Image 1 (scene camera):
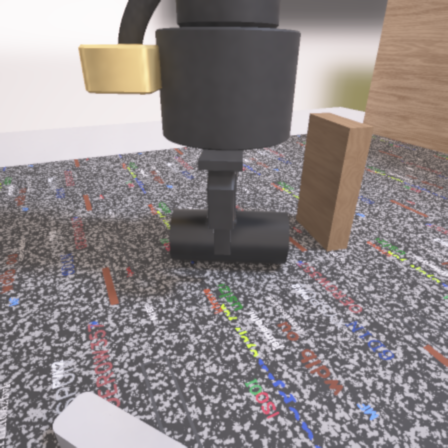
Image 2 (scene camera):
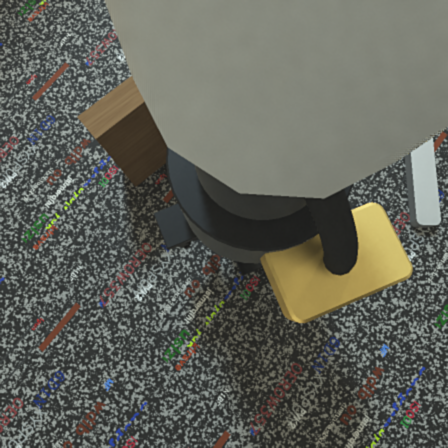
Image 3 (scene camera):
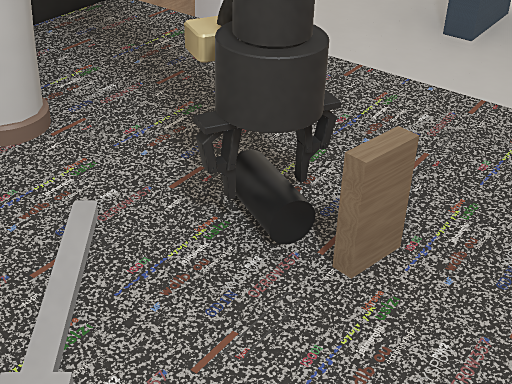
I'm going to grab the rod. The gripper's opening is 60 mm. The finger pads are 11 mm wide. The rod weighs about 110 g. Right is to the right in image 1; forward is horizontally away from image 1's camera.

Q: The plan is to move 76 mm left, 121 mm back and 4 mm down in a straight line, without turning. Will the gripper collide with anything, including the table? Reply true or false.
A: true
